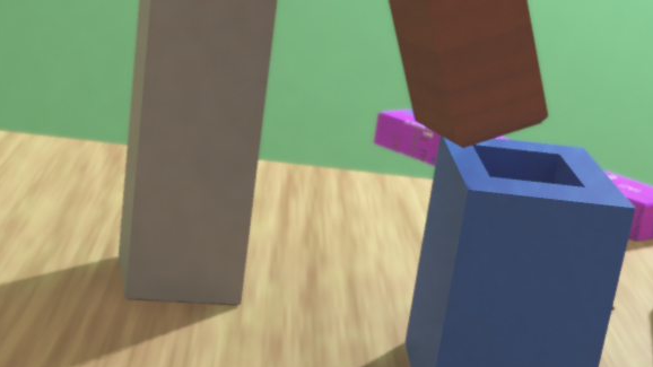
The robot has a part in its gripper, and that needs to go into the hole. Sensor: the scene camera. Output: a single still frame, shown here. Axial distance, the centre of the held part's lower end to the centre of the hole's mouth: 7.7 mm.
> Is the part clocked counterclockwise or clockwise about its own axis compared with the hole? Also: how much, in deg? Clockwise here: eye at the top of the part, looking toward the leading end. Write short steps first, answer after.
Across its leading end, its midline runs from (442, 136) to (517, 113)
Matched to the hole, that would run from (440, 134) to (519, 115)
So it's rolled about 13° counterclockwise
Answer: 13° counterclockwise

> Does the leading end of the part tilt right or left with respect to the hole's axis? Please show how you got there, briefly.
Leading end at (480, 125)
20 mm back along its center line: (458, 16)
If it were straight, that would be at (500, 12)
The difference has a component of 40.9 px left
At about 5.82 px/mm, that's 40.9 / 5.82 = 7.0 mm
Its top leans asin(7.0 / 20) = 20° that way, so its leading end points right
Answer: right

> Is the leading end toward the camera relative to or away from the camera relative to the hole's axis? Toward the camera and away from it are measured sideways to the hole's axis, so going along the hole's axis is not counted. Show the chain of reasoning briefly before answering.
Leading end at (480, 125), hole at (526, 164)
Gap along the axis ≈ 7.7 mm
Pushed straight in, it lands at (472, 166)
Its miss has a component of 9.8 px toward the camera
Scale that way ≈ 1.27 px/mm
Offset = 9.8 / 1.27 = 7.7 mm
Answer: toward

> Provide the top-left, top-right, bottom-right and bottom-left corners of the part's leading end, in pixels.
(424, 126), (495, 103), (540, 123), (463, 148)

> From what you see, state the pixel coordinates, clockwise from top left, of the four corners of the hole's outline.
(471, 144), (559, 154), (585, 187), (489, 176)

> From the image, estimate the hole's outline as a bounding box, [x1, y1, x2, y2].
[471, 144, 585, 187]

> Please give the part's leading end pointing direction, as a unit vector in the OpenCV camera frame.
[0.27, 0.90, 0.35]

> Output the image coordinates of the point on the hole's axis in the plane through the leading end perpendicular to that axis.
(534, 124)
